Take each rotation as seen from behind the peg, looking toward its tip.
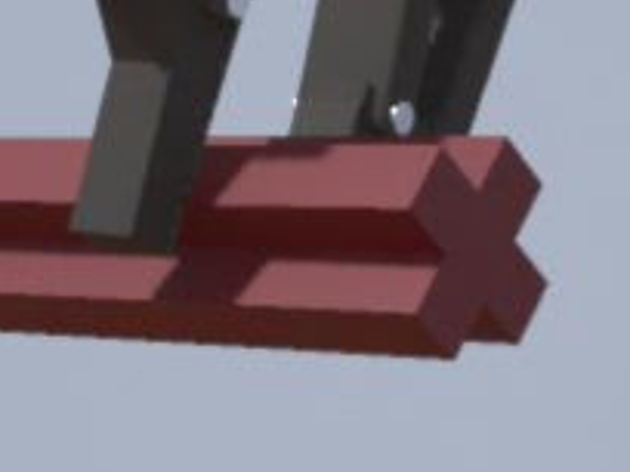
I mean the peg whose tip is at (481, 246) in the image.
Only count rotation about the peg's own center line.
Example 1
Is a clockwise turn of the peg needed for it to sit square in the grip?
Yes
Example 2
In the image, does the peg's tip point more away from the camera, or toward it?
Toward
